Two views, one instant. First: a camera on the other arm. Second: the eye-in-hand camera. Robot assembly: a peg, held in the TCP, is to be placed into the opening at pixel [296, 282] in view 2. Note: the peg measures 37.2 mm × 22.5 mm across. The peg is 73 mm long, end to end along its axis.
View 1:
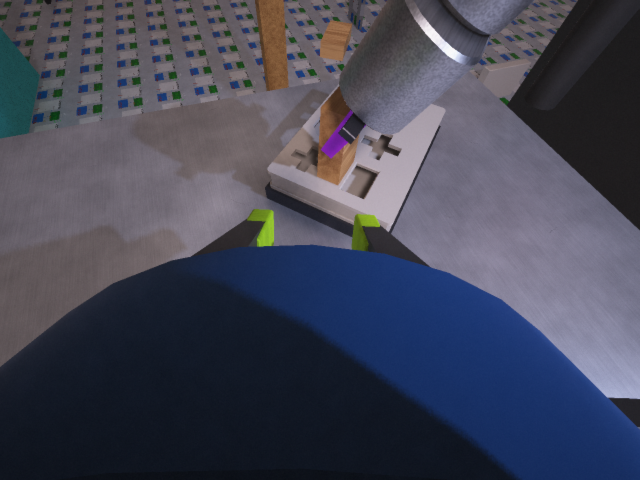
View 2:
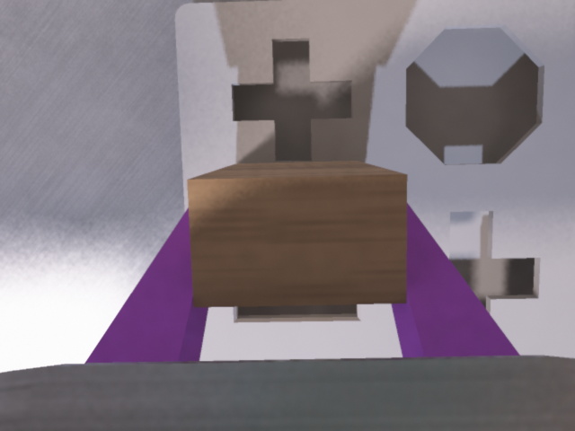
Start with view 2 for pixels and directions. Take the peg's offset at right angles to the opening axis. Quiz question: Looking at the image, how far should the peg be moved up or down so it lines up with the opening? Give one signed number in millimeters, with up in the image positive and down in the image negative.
-27 mm
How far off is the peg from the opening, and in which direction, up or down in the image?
27 mm up
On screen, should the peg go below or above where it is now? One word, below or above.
below
